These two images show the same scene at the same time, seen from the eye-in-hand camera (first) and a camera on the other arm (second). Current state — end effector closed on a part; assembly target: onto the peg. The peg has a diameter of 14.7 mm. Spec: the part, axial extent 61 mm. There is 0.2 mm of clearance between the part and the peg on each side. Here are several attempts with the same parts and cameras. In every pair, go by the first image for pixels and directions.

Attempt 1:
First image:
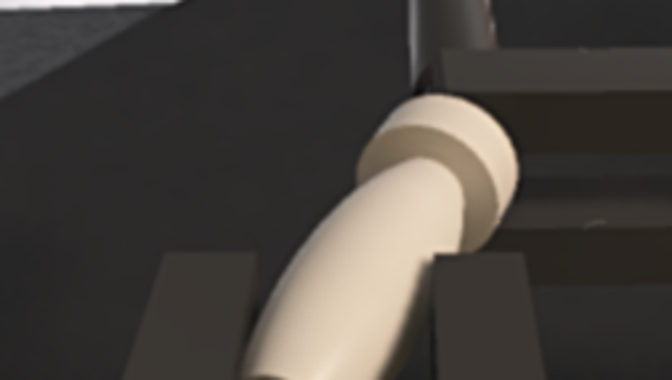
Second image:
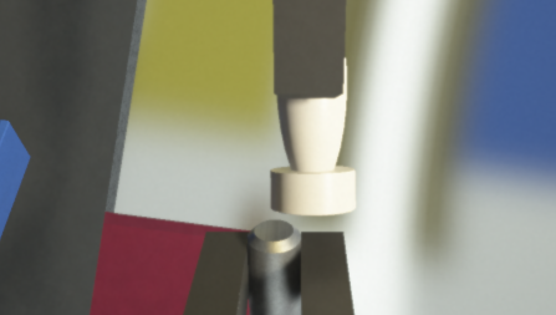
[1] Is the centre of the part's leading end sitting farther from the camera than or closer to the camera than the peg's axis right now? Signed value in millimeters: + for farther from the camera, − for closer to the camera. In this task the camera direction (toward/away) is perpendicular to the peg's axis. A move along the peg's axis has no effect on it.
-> -11.0

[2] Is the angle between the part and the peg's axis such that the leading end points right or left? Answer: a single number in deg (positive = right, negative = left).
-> 20.8

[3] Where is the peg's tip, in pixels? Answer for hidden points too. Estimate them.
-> x=470, y=202

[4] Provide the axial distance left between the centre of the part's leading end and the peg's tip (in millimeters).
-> 4.2 mm

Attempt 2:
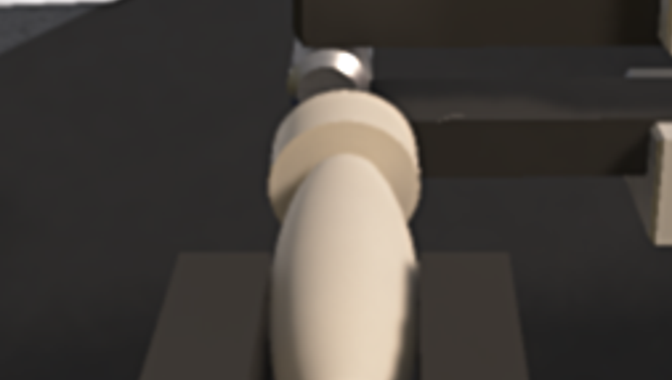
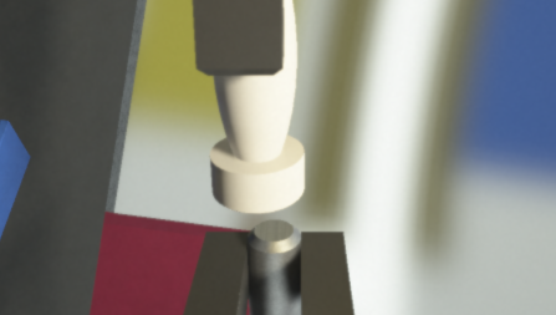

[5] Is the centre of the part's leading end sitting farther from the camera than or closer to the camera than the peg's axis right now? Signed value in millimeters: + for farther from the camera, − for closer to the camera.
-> 3.3

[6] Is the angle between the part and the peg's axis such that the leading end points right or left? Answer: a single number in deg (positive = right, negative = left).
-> -2.6

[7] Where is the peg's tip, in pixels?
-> x=327, y=93

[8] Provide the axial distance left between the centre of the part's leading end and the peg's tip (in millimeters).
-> 14.7 mm

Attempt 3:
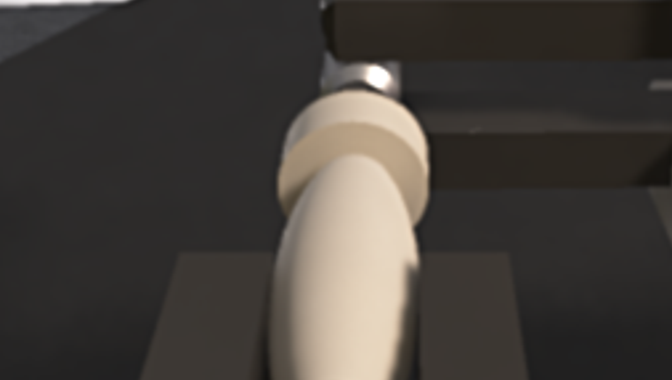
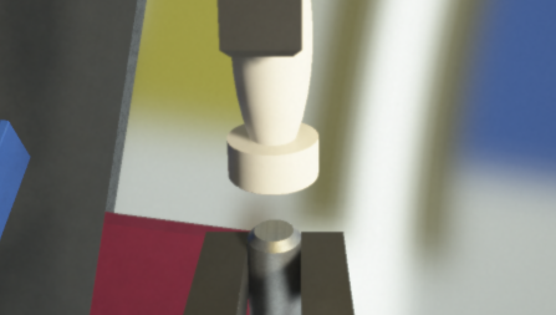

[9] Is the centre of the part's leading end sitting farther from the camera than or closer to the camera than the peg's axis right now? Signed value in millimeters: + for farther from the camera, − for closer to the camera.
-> 0.0

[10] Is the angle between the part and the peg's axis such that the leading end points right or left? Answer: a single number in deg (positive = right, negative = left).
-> 0.0

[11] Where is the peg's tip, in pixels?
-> x=359, y=106

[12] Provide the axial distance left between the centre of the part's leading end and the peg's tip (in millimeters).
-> 17.0 mm
